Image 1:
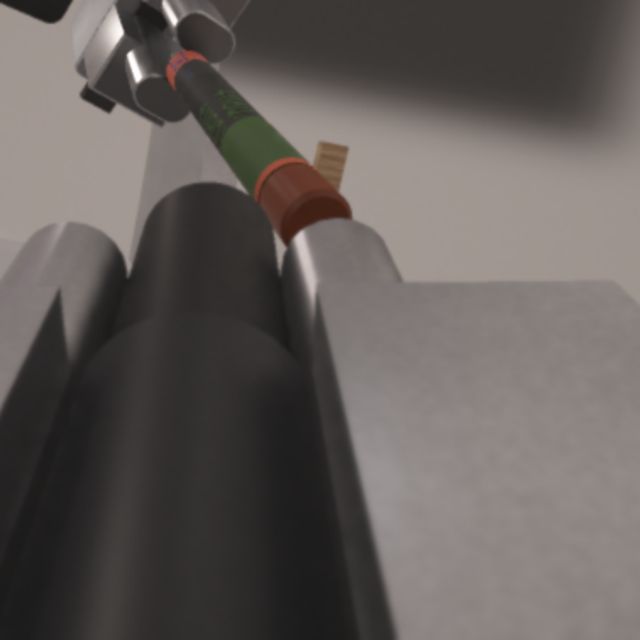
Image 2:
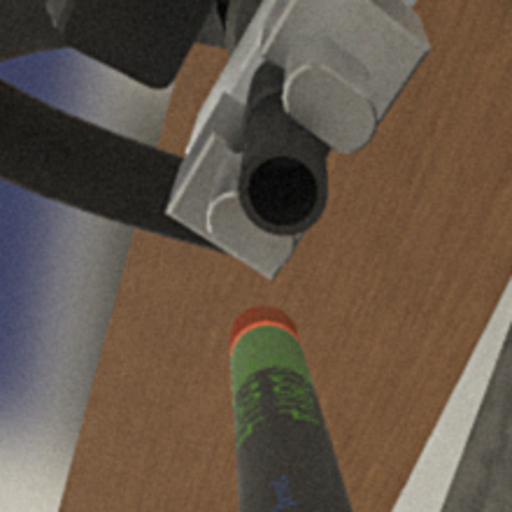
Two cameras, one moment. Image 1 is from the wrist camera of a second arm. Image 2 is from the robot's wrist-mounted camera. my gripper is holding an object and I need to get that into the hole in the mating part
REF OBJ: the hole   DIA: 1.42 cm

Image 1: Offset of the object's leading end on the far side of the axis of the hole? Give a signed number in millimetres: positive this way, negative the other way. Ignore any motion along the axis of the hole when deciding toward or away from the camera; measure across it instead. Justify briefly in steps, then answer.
Image 1: leading end at (318, 226), hole at (208, 245)
Image 2: leading end at (263, 338), hole at (283, 191)
Let g be the gap along the axis, d the offset away from image 1's camera, and s the offset to the right in image 1
s ≈ 17.1 mm
In image 1 it looks 4.7 mm out along the axis: 0.39 g - 0.9 d + 0.2 s = 4.7
In image 2 it looks 27.2 mm out along the axis: 0.33 g + 0.54 d + 0.78 s = 27.2
Solving: g = 25.9 mm, d = 9.8 mm
Final answer: 9.8

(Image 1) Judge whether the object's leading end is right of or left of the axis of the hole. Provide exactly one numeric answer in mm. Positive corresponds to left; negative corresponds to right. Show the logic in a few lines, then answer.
Leading end at (318, 226), hole at (208, 245)
Gap along the axis ≈ 26.2 mm
Pushed straight in, it lands at (338, 296)
Its miss has a component of 123.3 px right
Scale that way ≈ 7.23 px/mm
Offset = 123.3 / 7.23 = 17.1 mm
Final answer: -17.1

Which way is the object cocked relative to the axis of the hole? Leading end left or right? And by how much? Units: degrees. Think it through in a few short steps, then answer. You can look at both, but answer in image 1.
Leading end at (318, 226)
50 mm back along its center line: (245, 139)
If it were straight, that would be at (296, 148)
The difference has a component of 49.7 px left
At about 4.3 px/mm, that's 49.7 / 4.3 = 11.6 mm
Its tail end leans asin(11.6 / 50) = 13° that way, so its leading end points right
Final answer: Right, 13 deg

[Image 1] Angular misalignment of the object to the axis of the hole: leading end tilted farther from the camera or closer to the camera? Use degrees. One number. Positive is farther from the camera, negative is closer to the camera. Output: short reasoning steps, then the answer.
Leading end at (318, 226)
50 mm back along its center line: (245, 139)
If it were straight, that would be at (296, 148)
The difference has a component of 16.2 px closer to the camera
At about 4.16 px/mm, that's 16.2 / 4.16 = 3.9 mm
Its tail end leans asin(3.9 / 50) = 4° that way, so its leading end points farther from the camera
Final answer: 4
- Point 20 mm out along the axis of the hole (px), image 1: (212, 196)
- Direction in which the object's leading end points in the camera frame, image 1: [0.22, 0.42, -0.88]
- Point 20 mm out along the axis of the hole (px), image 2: (280, 228)
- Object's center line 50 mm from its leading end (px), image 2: (277, 417)
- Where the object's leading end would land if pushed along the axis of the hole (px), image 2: (268, 283)
